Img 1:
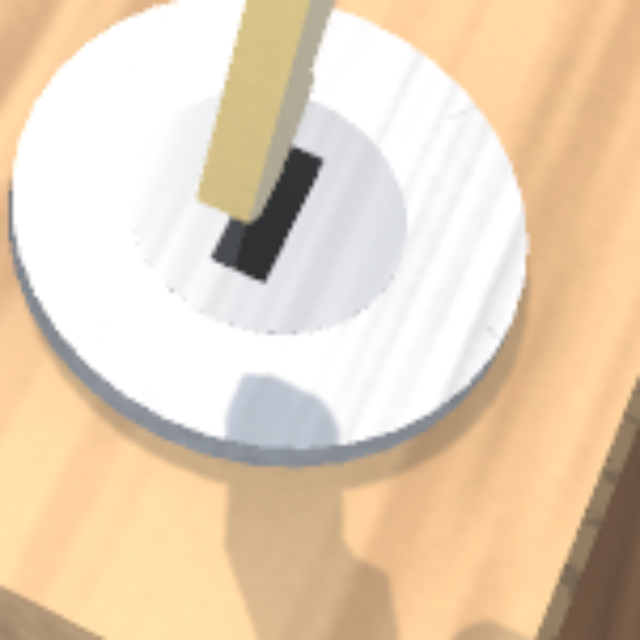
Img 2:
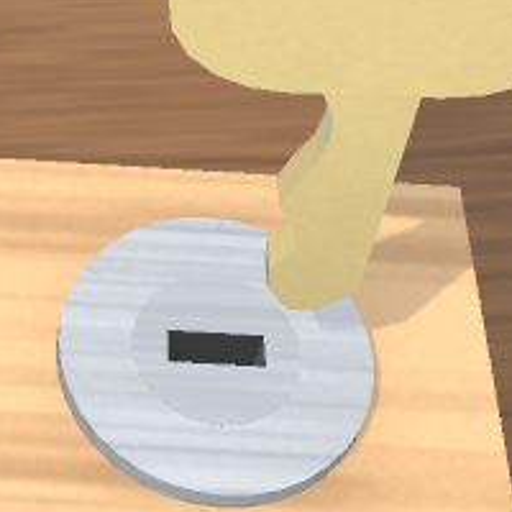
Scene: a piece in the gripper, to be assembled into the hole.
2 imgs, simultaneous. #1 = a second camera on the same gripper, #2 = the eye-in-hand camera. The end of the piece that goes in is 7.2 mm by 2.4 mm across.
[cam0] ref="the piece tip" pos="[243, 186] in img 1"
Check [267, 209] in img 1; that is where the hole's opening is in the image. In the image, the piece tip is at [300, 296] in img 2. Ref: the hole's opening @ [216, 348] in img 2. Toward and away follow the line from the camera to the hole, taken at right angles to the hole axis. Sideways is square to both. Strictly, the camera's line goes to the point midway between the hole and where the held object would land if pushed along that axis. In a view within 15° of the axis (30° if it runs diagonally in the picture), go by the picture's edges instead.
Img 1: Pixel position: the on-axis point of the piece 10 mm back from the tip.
[278, 59]
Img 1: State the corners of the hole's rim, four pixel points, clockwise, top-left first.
[270, 135], [325, 160], [264, 284], [209, 258]
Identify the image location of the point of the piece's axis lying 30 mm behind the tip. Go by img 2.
[373, 36]
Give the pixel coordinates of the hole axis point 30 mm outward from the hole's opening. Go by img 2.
[291, 113]
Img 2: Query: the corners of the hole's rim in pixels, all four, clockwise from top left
[166, 329], [263, 335], [266, 367], [168, 361]
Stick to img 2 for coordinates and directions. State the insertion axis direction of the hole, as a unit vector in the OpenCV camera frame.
[-0.06, 0.65, 0.76]
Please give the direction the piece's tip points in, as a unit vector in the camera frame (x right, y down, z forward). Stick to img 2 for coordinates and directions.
[-0.01, 0.64, 0.77]
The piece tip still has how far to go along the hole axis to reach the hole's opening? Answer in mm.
9.1 mm
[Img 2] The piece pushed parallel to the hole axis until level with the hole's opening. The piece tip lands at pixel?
[276, 359]
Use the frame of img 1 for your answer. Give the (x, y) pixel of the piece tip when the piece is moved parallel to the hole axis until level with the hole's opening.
[217, 281]
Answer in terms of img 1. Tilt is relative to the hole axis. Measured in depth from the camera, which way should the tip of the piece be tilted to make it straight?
Away from the camera
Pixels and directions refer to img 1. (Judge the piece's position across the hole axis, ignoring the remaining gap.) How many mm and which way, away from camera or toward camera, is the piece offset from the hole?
4.5 mm toward the camera.
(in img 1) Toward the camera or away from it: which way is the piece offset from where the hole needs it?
Toward
